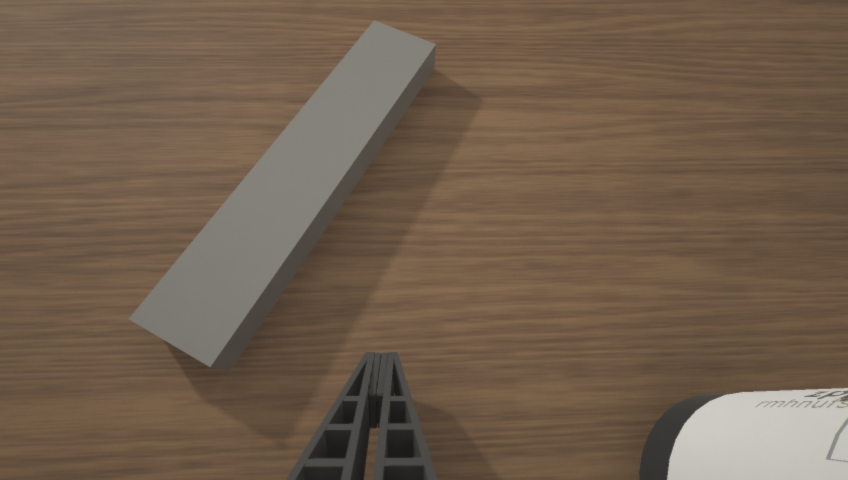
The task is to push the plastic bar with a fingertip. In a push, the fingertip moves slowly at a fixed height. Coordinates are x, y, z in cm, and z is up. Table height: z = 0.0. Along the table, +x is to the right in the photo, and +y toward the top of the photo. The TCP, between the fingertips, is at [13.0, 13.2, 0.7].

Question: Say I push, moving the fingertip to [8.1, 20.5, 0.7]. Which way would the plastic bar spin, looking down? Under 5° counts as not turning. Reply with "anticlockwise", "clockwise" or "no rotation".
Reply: clockwise

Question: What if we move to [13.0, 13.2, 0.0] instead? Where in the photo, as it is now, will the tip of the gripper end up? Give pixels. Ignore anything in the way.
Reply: [383, 369]
